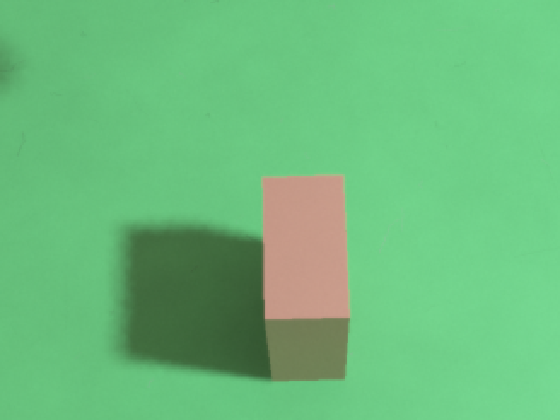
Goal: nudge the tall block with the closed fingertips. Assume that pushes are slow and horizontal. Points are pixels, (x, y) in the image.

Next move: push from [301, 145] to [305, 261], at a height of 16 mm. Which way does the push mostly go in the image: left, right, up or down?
down

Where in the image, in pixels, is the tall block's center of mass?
[306, 284]

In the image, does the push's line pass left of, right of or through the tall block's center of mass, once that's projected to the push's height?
Through it

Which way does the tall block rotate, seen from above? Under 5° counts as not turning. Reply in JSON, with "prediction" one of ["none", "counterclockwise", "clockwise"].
{"prediction": "none"}
